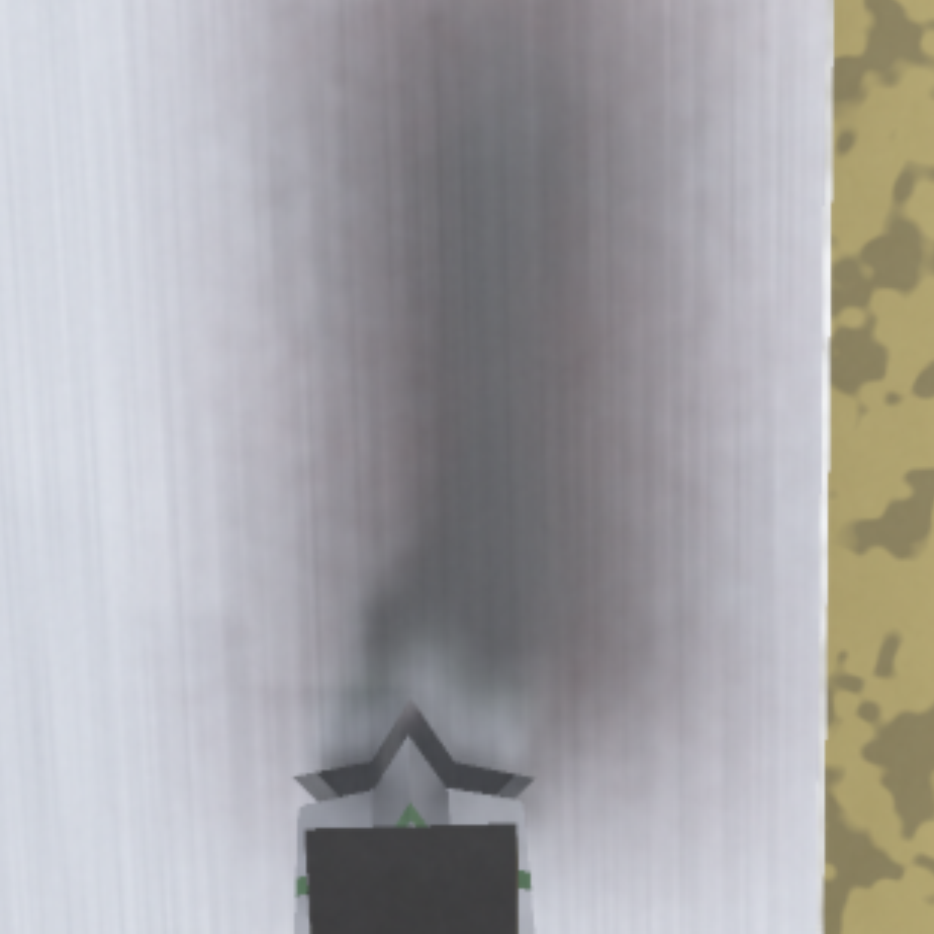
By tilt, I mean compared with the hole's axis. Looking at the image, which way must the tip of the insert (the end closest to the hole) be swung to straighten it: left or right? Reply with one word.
right

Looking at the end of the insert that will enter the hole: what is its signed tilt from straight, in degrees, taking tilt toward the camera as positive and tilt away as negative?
4°

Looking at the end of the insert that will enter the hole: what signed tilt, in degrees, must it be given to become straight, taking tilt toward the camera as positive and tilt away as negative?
-4°

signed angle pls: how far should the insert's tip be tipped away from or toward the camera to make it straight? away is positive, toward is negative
+4°
